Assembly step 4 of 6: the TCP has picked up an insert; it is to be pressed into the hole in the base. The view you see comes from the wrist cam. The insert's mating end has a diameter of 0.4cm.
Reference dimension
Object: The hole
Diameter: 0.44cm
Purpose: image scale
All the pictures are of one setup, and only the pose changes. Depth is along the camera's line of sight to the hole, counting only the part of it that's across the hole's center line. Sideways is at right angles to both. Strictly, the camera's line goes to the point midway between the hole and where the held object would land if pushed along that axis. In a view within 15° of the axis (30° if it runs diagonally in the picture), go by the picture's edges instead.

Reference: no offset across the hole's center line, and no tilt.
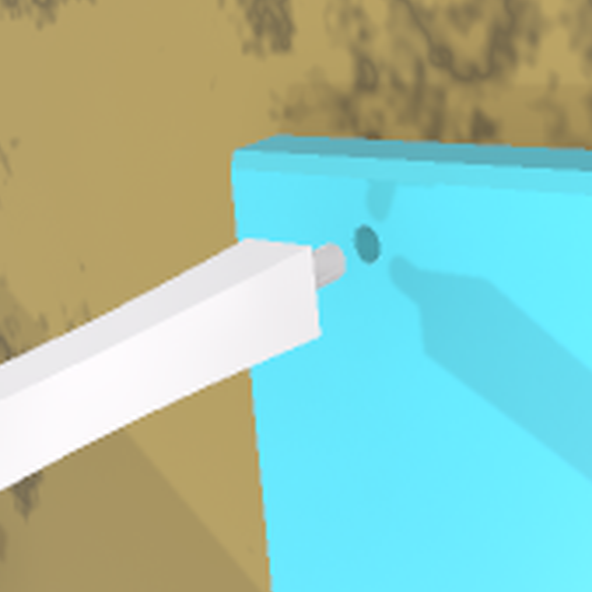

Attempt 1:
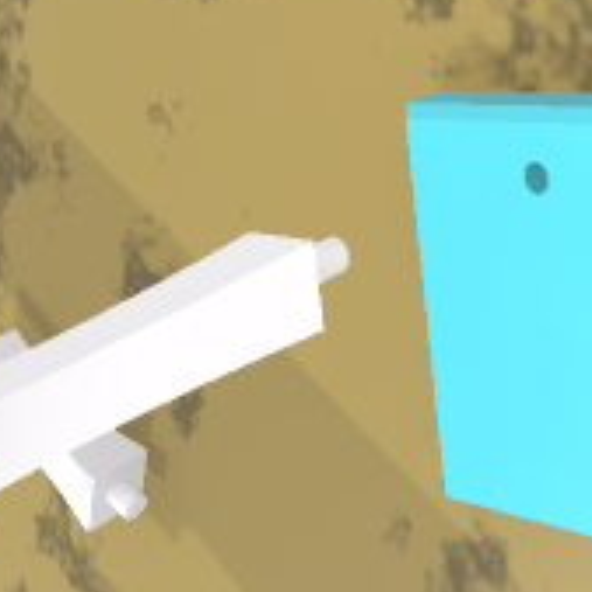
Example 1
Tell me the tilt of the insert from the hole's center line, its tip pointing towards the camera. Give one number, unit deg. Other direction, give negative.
1
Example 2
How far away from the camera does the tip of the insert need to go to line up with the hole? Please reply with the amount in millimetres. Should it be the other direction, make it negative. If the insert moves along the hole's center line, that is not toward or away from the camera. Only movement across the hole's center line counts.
-0.6
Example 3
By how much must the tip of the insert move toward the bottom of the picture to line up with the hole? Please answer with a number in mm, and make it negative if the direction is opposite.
2.6

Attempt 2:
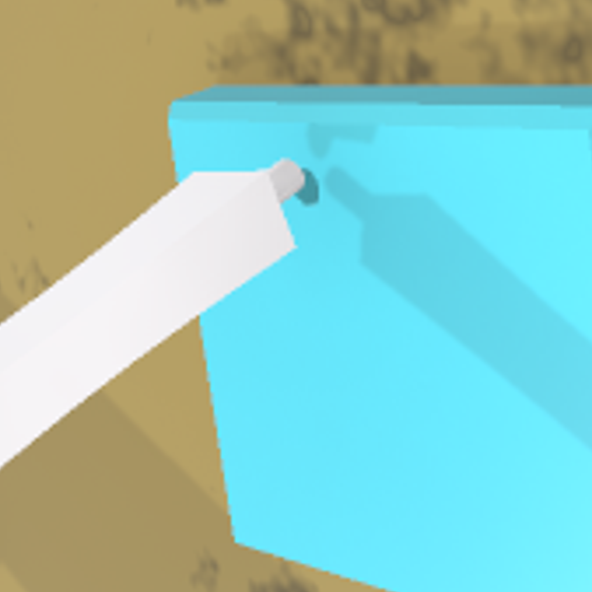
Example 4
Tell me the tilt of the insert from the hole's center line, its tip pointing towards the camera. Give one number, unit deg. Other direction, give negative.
-1
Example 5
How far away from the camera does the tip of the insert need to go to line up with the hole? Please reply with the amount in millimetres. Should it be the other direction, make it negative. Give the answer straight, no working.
2.6
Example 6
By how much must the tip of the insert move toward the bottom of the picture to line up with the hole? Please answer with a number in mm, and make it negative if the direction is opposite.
2.1
